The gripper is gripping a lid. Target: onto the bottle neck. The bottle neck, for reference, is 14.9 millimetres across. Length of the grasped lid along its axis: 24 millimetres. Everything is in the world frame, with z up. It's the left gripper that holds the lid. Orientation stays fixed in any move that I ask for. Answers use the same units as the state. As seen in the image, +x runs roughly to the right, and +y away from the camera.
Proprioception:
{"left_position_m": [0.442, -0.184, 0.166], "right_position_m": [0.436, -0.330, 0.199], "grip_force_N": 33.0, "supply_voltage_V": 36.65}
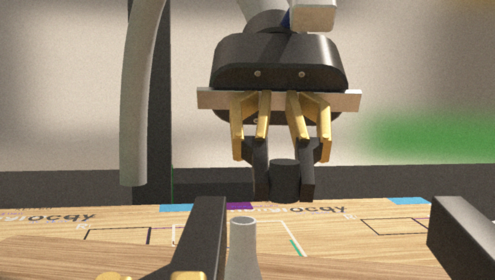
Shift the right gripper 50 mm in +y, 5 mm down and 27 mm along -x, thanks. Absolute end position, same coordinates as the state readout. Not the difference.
[0.409, -0.280, 0.194]
